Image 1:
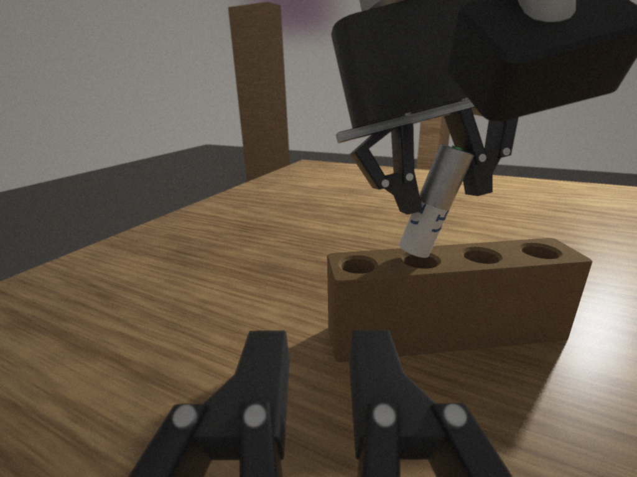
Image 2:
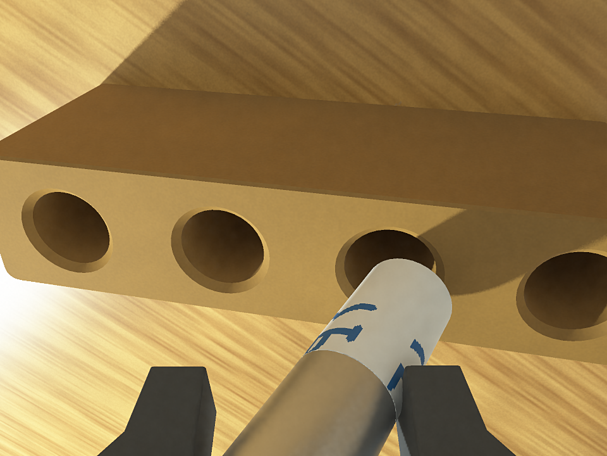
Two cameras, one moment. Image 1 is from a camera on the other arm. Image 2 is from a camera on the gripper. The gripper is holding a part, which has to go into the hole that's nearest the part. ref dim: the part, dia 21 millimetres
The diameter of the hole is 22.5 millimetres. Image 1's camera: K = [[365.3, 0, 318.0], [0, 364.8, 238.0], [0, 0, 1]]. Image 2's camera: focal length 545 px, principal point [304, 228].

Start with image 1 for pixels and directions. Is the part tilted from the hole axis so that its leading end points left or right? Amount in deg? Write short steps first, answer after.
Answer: Leading end at [413, 250]
50 mm back along its center line: [443, 180]
If it were straight, that would be at [419, 177]
The difference has a component of 24.3 px right
At about 1.68 px/mm, that's 24.3 / 1.68 = 14.5 mm
Its back end leans asin(14.5 / 50) = 17° that way, so its leading end points left
So: 17° left
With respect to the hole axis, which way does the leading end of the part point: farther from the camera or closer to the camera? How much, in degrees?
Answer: 7° closer
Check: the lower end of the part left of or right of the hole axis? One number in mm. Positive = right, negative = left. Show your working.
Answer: Leading end at [413, 250], hole at [420, 259]
Gap along the axis ≈ 6.4 mm
Pushed straight in, it lands at [412, 258]
Its miss has a component of 8.0 px left
Scale that way ≈ 1.52 px/mm
Offset = 8.0 / 1.52 = 5.3 mm
So: -5.3
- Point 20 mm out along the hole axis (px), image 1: [423, 232]
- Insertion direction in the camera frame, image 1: [0.03, 0.91, 0.40]
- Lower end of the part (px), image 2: [408, 297]
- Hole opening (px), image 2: [388, 273]
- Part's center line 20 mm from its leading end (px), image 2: [373, 349]
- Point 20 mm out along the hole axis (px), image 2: [382, 327]
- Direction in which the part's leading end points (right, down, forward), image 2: [0.50, -0.45, 0.74]
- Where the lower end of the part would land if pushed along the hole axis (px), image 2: [409, 280]
